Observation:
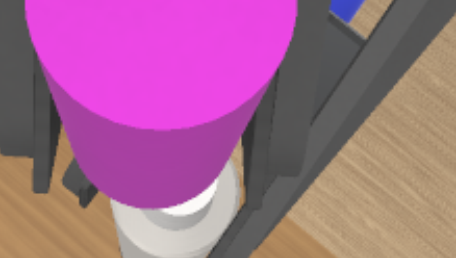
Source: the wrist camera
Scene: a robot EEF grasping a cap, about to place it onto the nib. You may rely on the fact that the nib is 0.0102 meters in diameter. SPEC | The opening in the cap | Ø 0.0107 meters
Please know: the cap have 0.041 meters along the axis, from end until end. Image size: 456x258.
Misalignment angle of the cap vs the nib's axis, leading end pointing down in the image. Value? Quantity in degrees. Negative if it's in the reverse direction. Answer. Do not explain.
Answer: 0

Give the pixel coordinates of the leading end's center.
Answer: (151, 124)

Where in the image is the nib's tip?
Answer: (182, 163)

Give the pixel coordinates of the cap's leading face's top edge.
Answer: (151, 43)

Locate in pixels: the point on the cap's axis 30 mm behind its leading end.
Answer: (157, 42)

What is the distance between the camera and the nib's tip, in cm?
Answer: 12.7 cm

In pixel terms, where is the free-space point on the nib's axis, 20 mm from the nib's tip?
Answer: (190, 134)

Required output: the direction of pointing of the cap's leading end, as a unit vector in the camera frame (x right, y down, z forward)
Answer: [0.00, 0.36, 0.93]

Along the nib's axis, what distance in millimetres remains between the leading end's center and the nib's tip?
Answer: Unclear from nearly end-on: probably 16 to 30 mm. A side view would help.

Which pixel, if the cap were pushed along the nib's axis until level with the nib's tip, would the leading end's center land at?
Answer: (149, 166)

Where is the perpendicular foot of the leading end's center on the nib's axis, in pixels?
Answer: (194, 120)

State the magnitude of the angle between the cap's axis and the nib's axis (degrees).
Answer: 0°
